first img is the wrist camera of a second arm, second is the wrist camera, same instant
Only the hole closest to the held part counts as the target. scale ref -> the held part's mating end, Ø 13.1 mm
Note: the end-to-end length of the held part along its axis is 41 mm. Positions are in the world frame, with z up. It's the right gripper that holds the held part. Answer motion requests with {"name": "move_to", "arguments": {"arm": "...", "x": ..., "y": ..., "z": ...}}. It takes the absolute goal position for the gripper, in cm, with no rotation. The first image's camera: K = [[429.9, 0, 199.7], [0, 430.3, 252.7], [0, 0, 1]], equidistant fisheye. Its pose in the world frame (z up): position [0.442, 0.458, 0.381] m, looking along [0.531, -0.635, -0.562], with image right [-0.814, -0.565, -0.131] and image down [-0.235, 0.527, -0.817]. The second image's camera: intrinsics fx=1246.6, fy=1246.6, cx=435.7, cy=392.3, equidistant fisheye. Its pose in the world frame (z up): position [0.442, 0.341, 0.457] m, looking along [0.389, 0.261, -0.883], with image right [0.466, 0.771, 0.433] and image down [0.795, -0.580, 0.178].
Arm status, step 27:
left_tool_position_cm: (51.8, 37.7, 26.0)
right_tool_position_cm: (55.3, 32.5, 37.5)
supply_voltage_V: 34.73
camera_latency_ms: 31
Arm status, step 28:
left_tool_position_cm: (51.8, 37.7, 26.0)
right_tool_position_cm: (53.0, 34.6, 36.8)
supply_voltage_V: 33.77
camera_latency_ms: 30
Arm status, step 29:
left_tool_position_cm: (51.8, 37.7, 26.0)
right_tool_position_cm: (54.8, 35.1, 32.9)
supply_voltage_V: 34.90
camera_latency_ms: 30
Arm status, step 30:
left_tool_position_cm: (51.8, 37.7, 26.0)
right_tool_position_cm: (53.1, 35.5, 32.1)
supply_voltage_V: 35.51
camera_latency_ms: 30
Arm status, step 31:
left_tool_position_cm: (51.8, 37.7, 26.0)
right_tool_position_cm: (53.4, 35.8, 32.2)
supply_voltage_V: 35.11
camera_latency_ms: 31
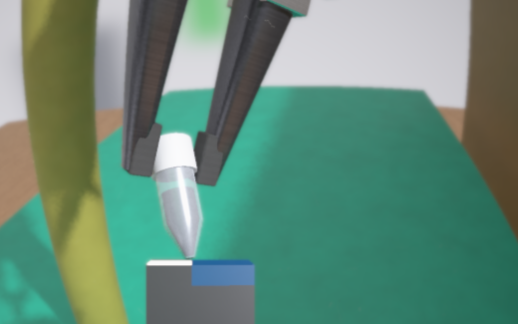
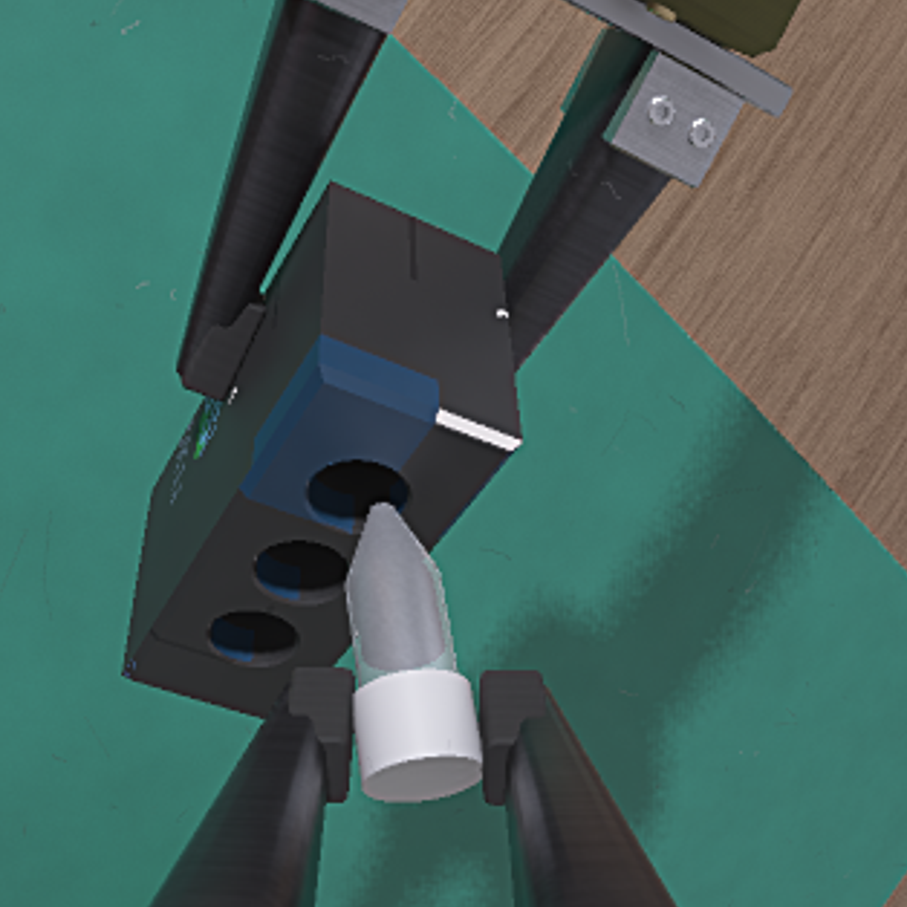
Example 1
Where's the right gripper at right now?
(53.4, 35.8, 32.2)

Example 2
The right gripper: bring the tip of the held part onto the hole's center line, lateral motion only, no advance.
{"name": "move_to", "arguments": {"arm": "right", "x": 53.1, "y": 35.6, "z": 32.1}}

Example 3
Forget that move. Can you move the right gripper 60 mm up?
{"name": "move_to", "arguments": {"arm": "right", "x": 53.4, "y": 35.8, "z": 38.2}}
